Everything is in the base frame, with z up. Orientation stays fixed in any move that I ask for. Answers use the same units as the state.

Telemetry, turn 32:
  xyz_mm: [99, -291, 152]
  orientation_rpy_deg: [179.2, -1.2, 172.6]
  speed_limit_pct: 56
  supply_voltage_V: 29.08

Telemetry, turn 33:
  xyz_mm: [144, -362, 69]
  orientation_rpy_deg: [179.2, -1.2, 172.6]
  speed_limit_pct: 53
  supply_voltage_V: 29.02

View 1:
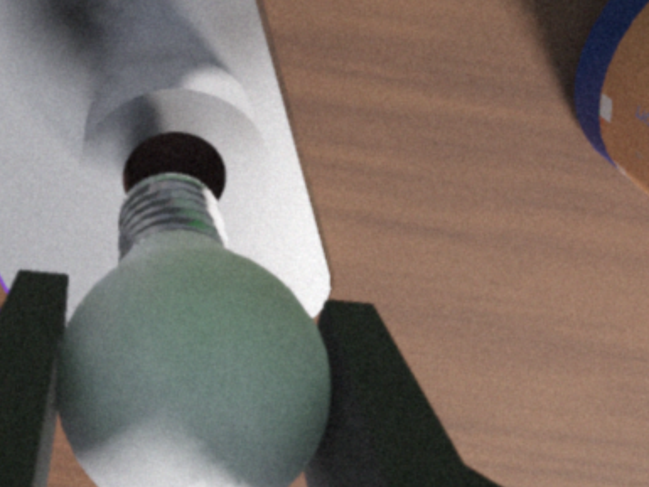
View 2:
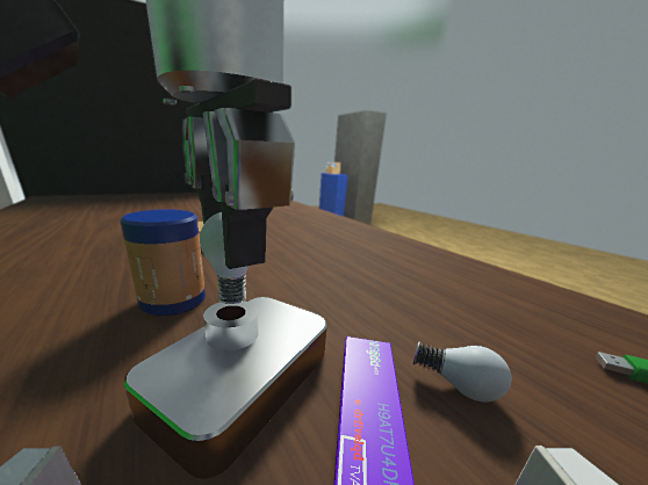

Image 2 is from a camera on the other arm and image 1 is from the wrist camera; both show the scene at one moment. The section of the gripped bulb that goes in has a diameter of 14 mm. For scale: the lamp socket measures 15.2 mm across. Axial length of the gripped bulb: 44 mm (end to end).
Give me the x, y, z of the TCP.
[144, -362, 69]
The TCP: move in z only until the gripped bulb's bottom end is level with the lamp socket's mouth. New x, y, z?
[144, -362, 60]
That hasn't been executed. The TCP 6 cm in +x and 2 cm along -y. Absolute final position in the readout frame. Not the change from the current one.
[204, -382, 69]
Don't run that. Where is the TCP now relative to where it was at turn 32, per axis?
[45, -71, -83]
